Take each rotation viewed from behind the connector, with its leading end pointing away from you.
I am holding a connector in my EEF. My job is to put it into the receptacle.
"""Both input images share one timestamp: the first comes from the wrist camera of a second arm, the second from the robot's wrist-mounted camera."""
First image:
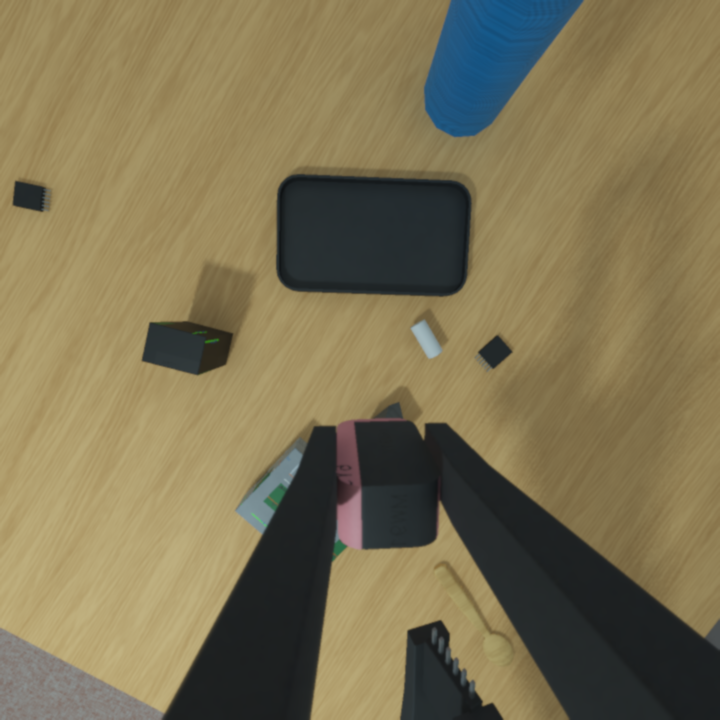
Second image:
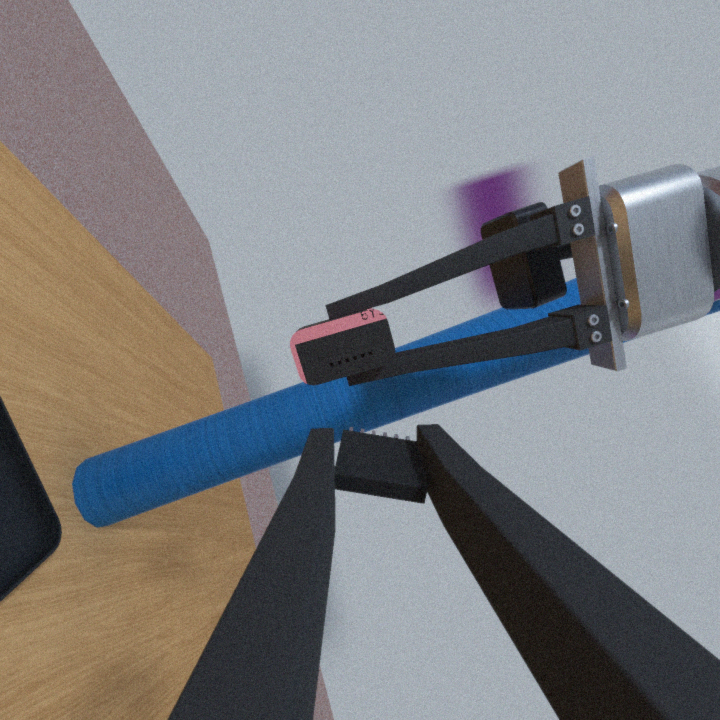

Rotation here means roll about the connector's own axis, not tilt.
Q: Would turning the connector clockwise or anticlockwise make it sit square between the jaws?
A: Anticlockwise

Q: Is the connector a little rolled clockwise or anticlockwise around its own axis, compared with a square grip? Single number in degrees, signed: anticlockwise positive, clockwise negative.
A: -9
